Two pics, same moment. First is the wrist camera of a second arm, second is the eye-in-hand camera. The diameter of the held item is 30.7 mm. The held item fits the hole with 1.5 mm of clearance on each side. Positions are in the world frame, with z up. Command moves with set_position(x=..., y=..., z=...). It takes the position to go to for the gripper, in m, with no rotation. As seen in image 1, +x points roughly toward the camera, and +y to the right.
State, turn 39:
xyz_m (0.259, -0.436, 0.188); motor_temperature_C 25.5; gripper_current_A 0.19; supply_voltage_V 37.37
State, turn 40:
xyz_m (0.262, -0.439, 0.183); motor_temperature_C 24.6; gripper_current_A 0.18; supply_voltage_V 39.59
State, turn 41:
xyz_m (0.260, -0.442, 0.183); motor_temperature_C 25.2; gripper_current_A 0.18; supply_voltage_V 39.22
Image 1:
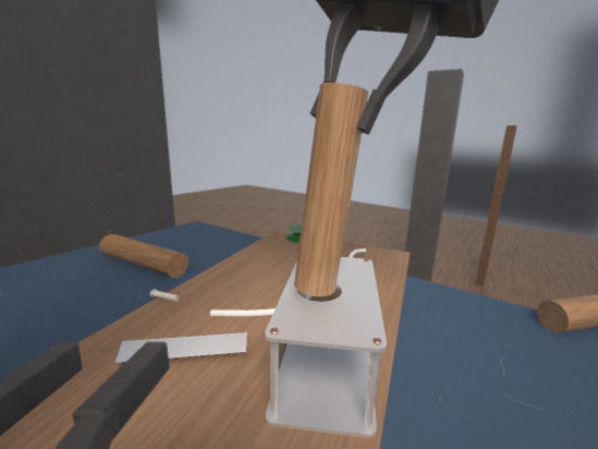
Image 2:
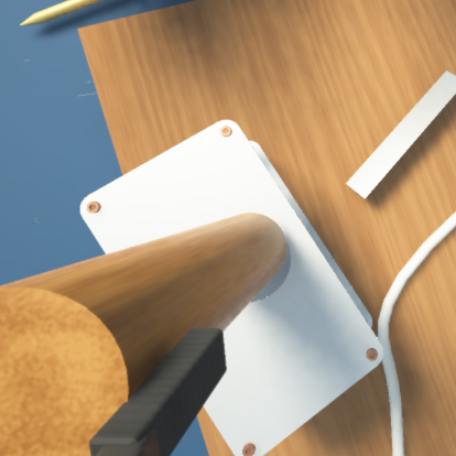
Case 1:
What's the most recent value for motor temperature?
25.2 C
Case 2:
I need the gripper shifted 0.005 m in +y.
set_position(x=0.260, y=-0.437, z=0.183)
